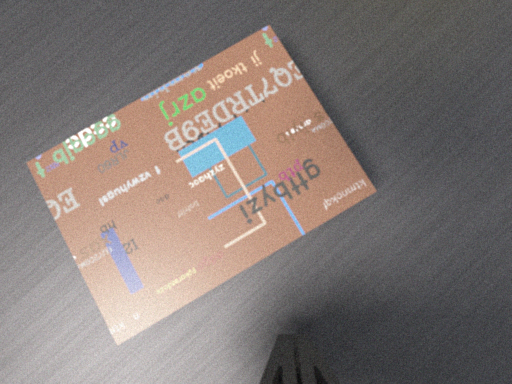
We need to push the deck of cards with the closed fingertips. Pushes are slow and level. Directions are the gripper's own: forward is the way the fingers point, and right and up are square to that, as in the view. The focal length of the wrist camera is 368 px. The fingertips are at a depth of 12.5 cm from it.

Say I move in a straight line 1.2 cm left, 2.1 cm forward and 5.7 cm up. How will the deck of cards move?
It slides, and turns counterclockwise by about 25° (seen from above).

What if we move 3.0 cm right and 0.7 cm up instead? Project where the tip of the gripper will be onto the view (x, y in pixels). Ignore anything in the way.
(383, 327)

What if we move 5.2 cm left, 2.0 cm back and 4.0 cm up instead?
(102, 257)
